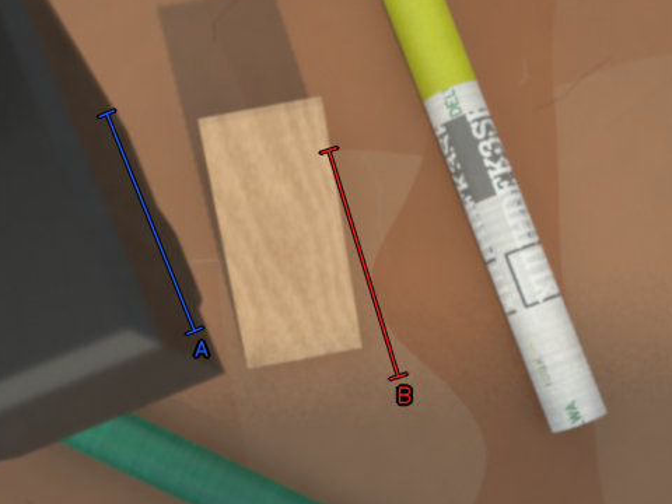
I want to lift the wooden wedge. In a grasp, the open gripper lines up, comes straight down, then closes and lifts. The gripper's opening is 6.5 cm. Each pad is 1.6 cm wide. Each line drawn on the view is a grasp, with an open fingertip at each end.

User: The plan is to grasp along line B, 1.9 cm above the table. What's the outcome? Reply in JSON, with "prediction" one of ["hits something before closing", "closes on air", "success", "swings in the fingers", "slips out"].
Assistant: {"prediction": "hits something before closing"}
